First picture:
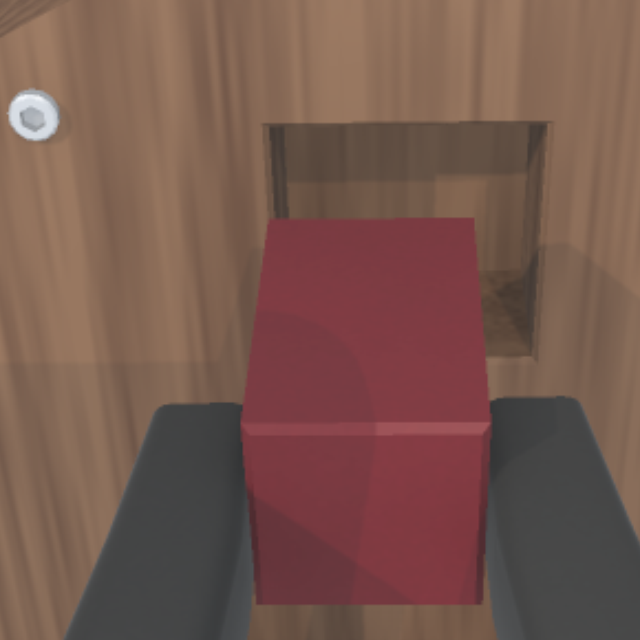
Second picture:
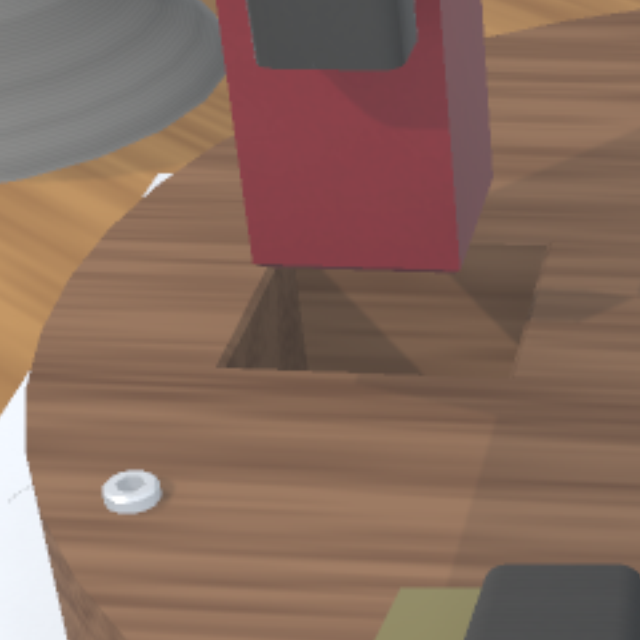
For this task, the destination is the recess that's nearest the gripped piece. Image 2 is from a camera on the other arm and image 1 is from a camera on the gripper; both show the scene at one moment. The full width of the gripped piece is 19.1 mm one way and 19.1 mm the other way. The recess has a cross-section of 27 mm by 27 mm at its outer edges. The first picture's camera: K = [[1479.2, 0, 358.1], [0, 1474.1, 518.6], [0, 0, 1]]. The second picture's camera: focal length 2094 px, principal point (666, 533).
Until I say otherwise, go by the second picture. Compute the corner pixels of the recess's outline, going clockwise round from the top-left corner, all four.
(290, 232), (547, 240), (508, 375), (223, 364)
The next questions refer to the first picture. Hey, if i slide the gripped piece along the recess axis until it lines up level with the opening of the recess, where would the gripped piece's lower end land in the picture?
(373, 251)
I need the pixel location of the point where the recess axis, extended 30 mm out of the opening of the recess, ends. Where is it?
(410, 423)
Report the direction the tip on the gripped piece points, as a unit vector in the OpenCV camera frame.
[0.02, -0.64, 0.77]
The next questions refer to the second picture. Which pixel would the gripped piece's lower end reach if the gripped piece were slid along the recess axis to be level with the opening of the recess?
(386, 317)
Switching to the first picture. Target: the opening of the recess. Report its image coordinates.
(407, 250)
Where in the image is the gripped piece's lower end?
(372, 302)
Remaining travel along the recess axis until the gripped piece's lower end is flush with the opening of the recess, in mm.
9.9 mm
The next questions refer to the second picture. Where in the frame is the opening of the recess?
(393, 299)
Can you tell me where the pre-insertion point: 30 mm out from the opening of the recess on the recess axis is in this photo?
(364, 7)
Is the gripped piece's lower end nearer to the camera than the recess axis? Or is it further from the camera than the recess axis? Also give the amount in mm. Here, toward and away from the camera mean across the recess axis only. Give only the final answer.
3.4 mm nearer
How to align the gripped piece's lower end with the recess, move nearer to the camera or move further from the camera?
Further
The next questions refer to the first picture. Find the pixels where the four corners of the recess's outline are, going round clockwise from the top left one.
(268, 129), (548, 126), (532, 359), (282, 361)
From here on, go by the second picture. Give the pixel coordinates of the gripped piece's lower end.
(377, 225)
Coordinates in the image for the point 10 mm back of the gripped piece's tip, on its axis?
(367, 127)
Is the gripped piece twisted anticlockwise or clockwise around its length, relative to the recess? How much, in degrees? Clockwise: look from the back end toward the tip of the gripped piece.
0.0 degrees
